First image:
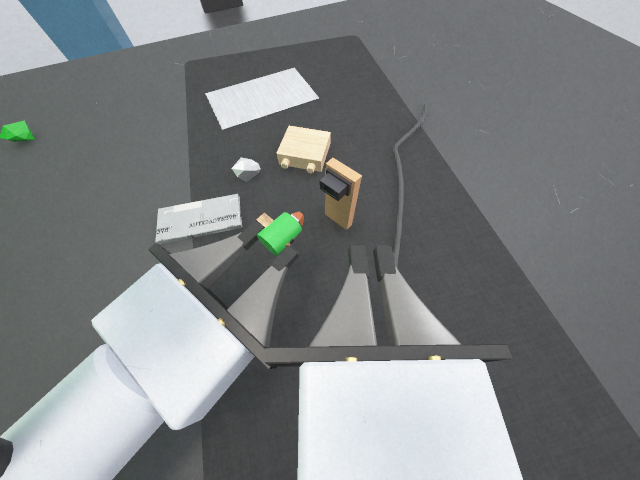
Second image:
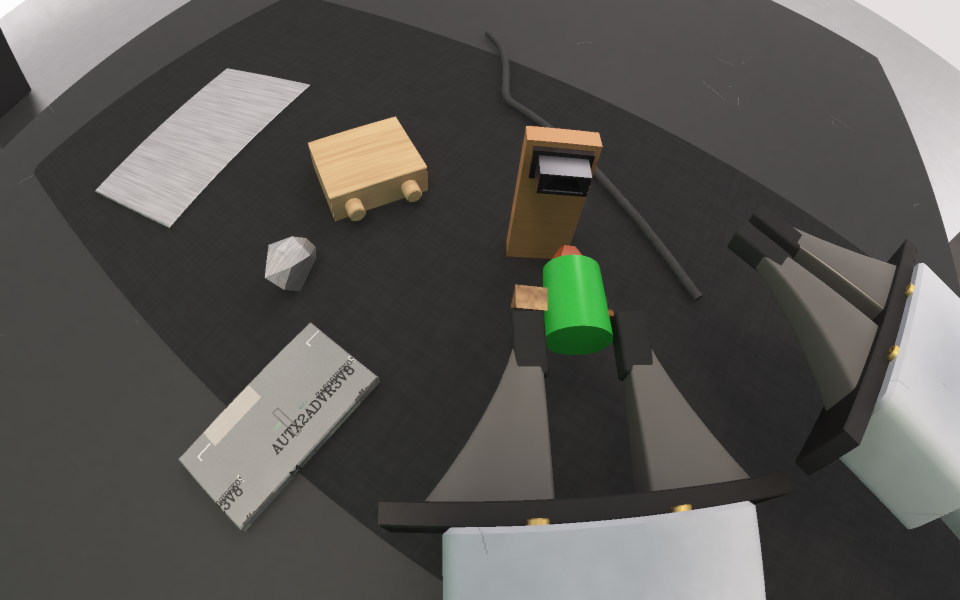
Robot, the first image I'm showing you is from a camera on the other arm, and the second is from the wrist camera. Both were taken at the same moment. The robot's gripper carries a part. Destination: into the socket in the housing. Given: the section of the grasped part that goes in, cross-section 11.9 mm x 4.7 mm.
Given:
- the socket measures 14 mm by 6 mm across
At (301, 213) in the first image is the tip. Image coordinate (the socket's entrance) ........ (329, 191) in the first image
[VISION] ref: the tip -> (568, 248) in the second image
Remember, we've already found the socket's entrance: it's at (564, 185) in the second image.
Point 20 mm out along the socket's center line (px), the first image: (310, 208)
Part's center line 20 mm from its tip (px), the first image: (280, 233)
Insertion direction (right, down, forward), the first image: [0.66, -0.67, 0.34]
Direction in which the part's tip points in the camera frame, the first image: [0.66, -0.67, 0.34]
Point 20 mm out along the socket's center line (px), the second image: (569, 229)
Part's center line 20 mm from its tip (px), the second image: (574, 303)
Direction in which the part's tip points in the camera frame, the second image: [0.01, -0.85, 0.53]
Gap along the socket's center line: 28.3 mm
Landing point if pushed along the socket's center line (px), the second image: (560, 183)
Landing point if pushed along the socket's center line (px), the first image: (327, 189)

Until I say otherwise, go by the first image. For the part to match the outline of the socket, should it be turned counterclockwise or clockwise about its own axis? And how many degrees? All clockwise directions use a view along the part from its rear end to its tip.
Counterclockwise, 6°

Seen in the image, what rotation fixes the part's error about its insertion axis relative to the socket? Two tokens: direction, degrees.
anticlockwise 6

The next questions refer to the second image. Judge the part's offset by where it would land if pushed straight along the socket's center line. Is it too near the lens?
Yes

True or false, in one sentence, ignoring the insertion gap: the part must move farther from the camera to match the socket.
True, it must move farther from the camera.
